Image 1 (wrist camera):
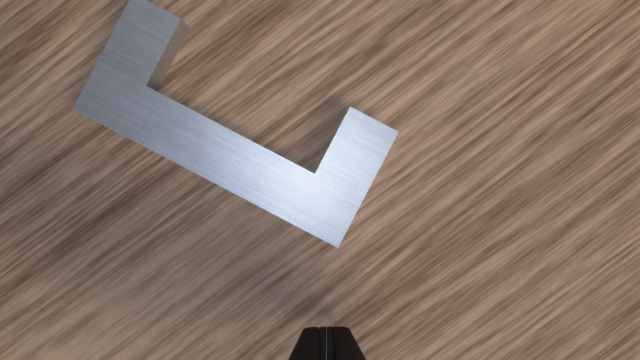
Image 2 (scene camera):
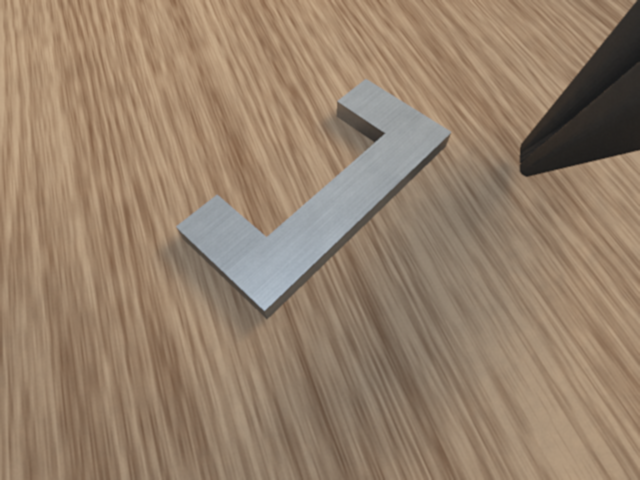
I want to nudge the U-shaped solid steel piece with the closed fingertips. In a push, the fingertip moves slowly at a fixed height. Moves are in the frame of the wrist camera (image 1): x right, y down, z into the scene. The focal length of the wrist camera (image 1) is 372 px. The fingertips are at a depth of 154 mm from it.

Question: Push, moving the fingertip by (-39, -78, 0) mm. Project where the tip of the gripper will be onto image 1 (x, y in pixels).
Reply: (231, 141)

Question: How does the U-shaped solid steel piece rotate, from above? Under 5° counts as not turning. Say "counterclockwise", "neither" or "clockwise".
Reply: counterclockwise

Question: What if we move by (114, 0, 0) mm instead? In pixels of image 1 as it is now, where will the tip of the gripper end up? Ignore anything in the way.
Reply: (600, 330)
